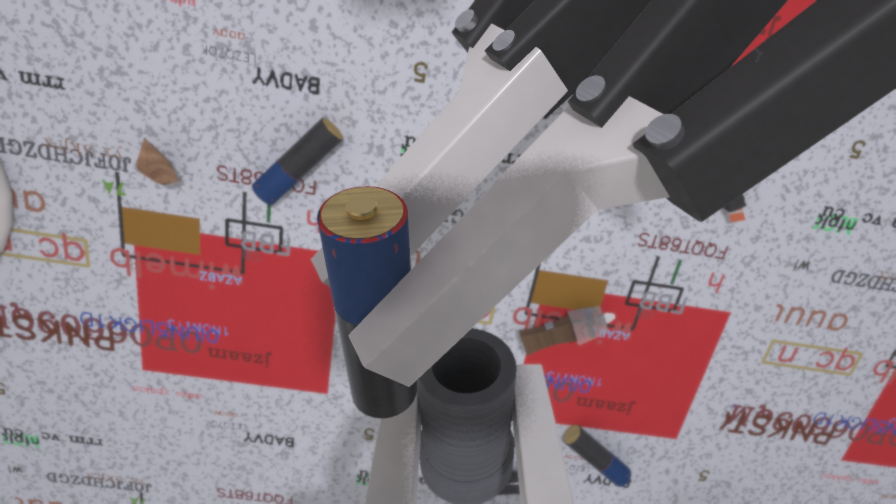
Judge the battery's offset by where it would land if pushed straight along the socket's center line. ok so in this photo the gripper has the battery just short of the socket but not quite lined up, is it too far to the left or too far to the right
too far to the left
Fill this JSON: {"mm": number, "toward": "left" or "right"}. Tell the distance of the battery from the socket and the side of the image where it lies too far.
{"mm": 18.9, "toward": "left"}
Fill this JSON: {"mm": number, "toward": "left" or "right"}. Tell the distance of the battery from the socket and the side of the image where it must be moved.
{"mm": 18.9, "toward": "right"}
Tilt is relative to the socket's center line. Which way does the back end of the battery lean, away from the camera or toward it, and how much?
Toward the camera, 2.3 degrees.
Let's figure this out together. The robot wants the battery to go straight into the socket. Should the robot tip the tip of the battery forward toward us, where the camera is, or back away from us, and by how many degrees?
Forward toward us, 2.3 degrees.
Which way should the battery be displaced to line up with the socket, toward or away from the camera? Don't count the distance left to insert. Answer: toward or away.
away
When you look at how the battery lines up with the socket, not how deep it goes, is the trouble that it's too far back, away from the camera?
No
